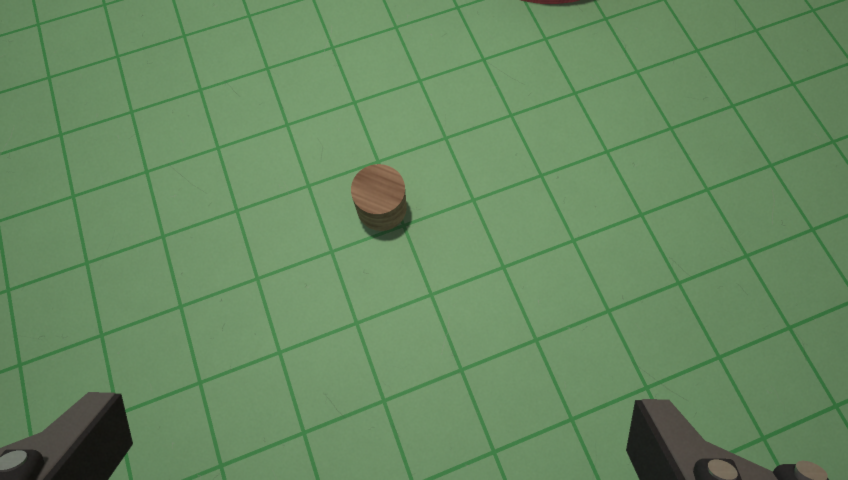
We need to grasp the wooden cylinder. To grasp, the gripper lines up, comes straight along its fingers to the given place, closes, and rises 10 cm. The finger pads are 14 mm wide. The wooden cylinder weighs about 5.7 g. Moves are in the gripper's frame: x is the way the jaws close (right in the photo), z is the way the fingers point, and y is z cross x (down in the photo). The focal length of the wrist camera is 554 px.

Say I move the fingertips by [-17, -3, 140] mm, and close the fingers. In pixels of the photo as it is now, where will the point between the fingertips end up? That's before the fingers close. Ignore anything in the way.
[366, 205]

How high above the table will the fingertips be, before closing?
12 mm

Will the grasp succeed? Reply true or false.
true
